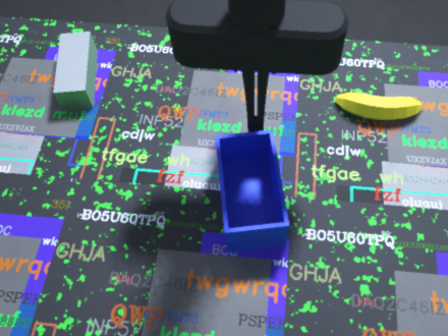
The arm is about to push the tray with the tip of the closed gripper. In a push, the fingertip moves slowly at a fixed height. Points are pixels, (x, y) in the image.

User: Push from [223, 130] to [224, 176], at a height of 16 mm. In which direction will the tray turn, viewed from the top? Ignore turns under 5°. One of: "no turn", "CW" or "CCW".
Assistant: CCW
